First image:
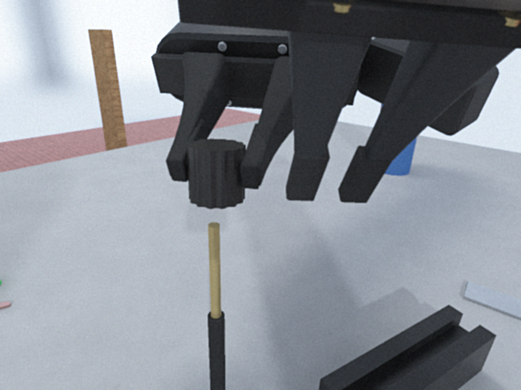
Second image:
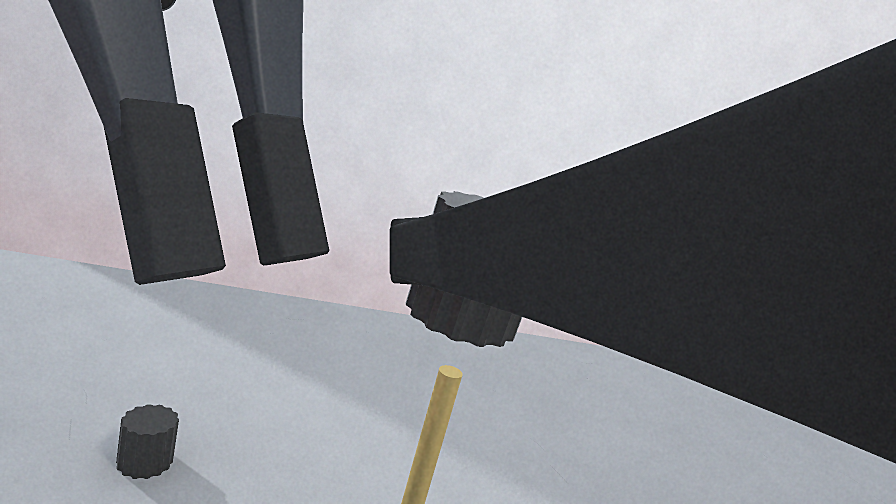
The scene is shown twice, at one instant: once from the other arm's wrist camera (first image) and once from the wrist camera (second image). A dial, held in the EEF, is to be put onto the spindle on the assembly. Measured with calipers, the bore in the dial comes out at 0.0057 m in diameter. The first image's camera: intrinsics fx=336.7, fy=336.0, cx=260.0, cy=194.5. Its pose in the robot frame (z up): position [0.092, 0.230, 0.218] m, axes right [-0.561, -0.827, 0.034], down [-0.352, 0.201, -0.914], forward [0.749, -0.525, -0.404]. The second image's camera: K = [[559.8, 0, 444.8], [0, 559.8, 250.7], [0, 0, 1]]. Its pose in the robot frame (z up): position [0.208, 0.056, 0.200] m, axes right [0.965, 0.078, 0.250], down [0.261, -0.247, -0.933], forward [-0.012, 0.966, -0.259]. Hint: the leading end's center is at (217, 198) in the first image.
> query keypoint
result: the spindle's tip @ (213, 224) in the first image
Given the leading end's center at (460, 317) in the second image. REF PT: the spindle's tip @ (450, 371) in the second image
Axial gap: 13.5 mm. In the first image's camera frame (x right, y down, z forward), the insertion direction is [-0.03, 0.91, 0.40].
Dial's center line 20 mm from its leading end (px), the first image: (216, 153)
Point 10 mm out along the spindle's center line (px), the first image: (213, 205)
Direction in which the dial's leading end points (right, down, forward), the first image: [-0.04, 0.93, 0.36]
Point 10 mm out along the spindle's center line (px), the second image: (462, 330)
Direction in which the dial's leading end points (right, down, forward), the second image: [-0.29, 0.91, 0.29]
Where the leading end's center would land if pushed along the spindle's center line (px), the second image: (444, 372)
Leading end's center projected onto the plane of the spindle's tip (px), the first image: (217, 225)
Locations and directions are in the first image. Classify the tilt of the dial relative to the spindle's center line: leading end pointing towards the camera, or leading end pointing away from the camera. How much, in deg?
Towards, 3 deg
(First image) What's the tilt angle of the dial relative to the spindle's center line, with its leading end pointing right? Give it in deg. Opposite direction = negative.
0
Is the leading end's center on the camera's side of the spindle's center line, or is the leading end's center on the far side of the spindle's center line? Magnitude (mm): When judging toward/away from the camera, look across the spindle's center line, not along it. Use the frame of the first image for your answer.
Camera's side, 0.5 mm
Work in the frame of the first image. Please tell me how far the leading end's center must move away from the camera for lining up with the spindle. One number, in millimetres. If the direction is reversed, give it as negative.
+0.5
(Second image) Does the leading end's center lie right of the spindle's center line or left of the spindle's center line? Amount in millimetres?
Left, 1.2 mm
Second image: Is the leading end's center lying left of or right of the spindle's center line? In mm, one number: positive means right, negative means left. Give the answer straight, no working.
-1.2
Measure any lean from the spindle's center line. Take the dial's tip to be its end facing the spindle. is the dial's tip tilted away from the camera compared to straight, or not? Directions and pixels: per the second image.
yes
